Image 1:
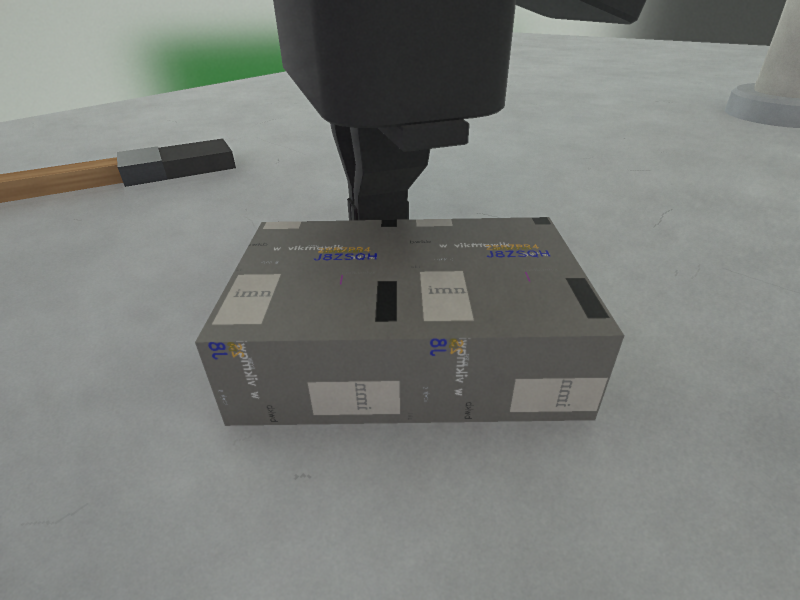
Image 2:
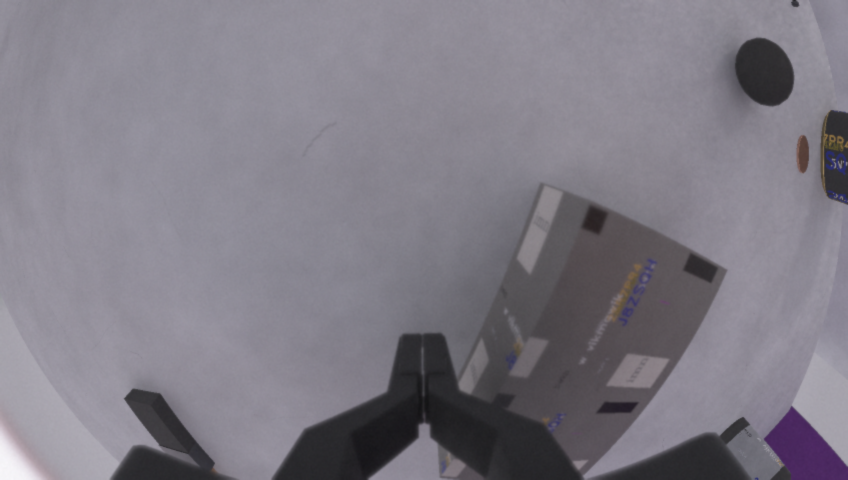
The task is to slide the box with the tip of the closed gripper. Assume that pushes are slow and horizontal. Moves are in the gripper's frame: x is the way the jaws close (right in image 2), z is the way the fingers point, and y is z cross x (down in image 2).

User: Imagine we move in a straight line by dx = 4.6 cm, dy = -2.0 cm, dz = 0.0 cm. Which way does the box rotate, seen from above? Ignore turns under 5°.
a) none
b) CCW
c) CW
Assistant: c

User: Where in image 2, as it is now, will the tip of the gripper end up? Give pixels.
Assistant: (563, 302)

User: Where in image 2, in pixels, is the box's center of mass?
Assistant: (575, 365)

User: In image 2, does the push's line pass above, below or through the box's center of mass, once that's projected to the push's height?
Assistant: Above it

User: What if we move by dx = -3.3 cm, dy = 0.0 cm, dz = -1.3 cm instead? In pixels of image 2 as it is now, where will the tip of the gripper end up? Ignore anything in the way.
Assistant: (317, 384)
